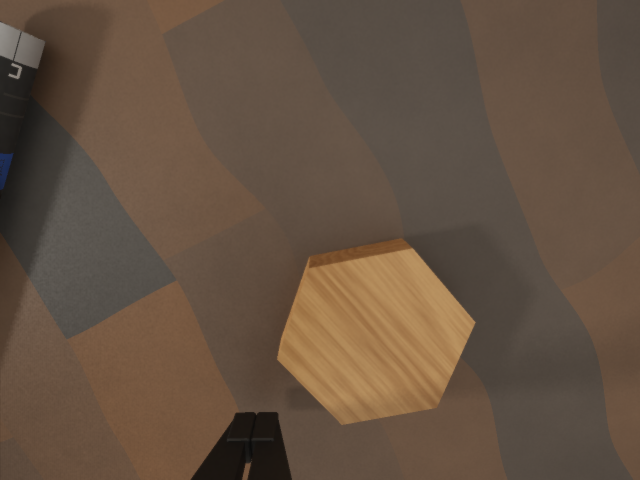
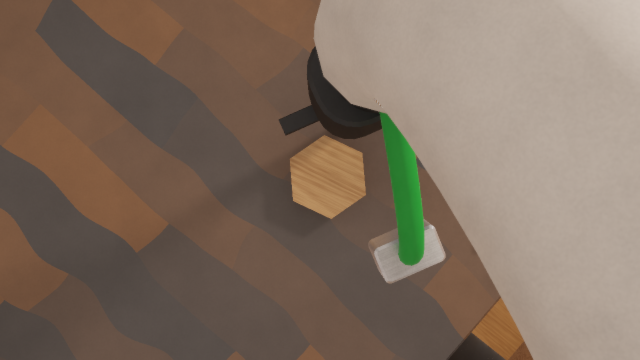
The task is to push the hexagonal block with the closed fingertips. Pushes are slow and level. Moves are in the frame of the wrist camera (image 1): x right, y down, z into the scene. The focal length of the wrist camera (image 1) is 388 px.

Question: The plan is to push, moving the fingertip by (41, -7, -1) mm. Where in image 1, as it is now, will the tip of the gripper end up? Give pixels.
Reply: (370, 405)

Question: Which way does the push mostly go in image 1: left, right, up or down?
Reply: right

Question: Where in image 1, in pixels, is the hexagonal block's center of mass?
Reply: (372, 330)

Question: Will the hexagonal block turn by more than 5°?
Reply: Yes

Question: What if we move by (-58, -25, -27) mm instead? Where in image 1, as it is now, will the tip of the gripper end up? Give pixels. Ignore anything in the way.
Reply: (44, 380)

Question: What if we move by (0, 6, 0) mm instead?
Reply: (257, 438)
